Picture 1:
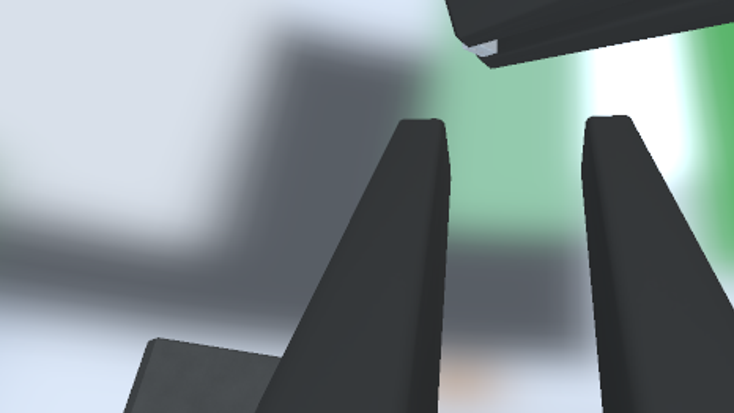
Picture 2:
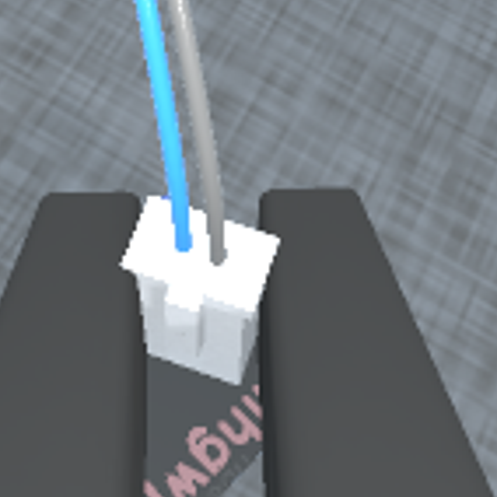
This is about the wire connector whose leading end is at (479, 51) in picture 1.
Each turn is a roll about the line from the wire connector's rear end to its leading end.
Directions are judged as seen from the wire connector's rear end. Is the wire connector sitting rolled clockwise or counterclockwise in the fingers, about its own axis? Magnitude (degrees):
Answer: 21° clockwise
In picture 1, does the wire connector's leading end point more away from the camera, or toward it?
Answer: toward
